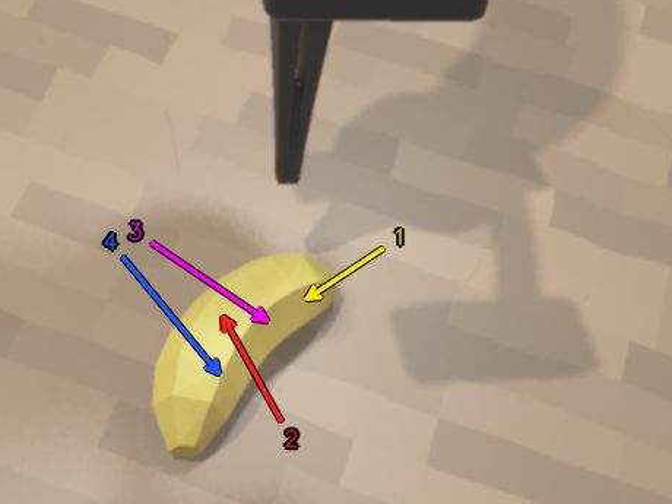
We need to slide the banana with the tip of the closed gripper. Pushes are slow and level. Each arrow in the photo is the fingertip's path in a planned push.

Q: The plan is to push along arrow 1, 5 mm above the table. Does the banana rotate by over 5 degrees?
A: No

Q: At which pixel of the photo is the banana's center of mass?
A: (236, 334)

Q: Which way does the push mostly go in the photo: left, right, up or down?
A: left
